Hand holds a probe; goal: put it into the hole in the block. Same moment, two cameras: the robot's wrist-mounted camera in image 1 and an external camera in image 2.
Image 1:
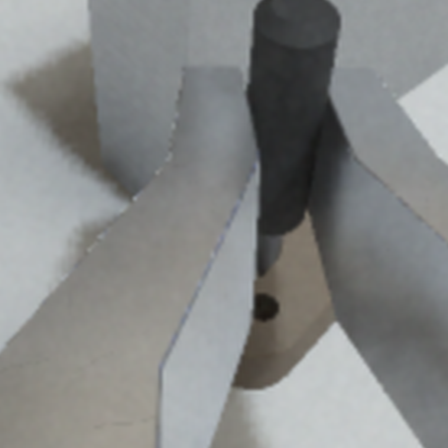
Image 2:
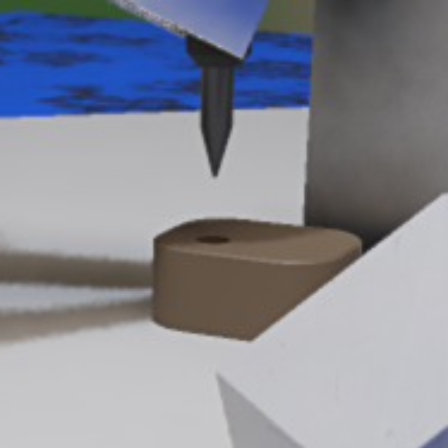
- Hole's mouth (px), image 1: (262, 307)
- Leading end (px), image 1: (261, 275)
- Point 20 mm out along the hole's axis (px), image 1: (273, 245)
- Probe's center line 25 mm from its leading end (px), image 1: (274, 186)
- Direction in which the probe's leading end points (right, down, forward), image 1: [0.00, 0.66, 0.75]
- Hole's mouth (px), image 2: (213, 239)
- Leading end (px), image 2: (214, 176)
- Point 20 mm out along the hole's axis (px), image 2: (217, 117)
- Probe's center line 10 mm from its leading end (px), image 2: (216, 114)
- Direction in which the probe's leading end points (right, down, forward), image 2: [-0.02, 0.90, 0.43]
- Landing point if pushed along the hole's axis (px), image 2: (212, 238)
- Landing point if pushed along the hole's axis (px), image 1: (256, 305)
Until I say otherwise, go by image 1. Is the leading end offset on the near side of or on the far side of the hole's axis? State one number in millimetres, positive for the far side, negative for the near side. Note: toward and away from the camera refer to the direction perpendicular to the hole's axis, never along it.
0
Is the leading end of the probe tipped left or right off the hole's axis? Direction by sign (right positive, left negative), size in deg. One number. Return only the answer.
0
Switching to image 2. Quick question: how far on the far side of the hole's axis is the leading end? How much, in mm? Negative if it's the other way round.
1
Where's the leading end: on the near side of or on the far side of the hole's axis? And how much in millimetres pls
Far side, 1 mm
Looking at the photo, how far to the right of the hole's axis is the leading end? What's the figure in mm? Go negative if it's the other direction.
0
